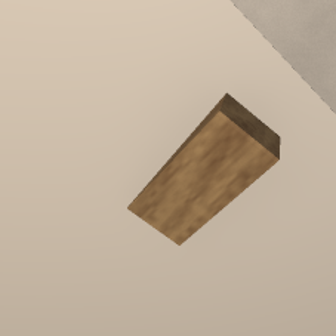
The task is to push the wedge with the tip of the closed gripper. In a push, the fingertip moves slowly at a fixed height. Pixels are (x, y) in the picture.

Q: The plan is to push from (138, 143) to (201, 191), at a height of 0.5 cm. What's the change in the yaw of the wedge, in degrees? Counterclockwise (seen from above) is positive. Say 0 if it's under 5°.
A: 43
